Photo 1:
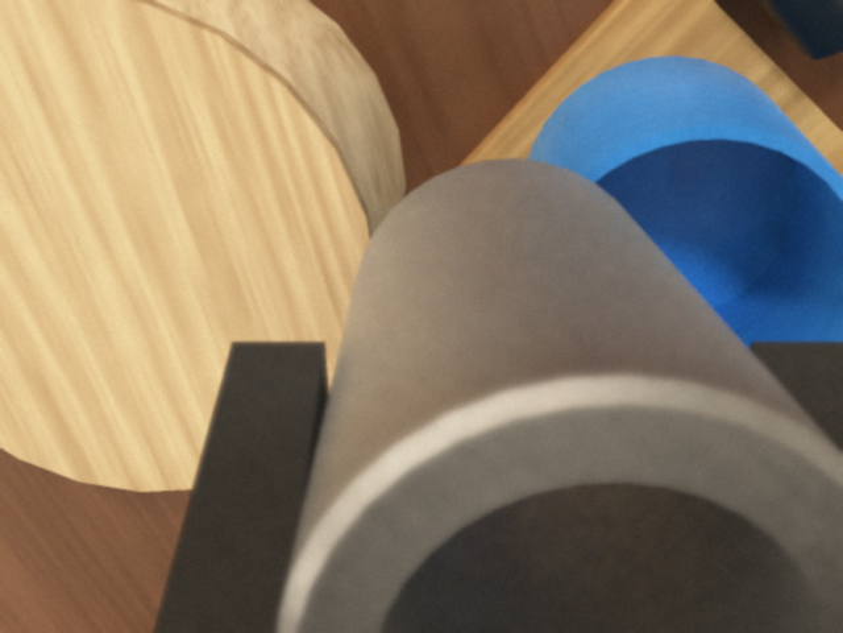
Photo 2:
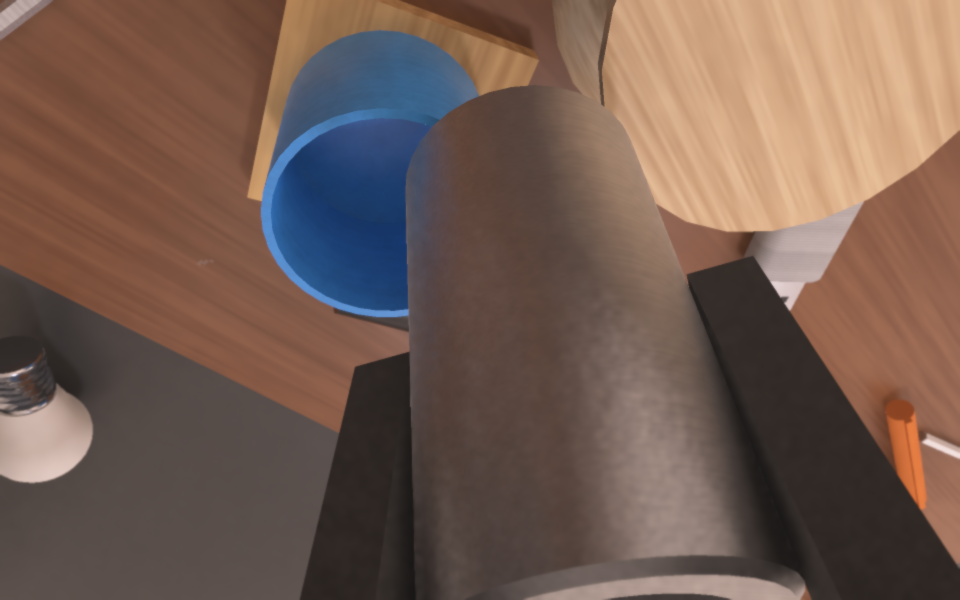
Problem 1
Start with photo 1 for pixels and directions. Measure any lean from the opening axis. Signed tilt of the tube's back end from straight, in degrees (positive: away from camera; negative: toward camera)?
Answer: -7°
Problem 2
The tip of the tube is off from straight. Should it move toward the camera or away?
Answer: toward
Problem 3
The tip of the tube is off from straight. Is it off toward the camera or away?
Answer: away
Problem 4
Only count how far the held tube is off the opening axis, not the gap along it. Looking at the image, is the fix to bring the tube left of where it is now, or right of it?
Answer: The fix is to bring it right.
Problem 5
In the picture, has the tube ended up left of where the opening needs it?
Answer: Yes
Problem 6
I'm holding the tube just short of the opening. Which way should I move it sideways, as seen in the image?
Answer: Right.
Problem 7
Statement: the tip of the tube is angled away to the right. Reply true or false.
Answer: false
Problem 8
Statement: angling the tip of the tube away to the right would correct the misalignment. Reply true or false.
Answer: true
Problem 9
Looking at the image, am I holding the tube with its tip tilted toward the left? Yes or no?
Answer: Yes
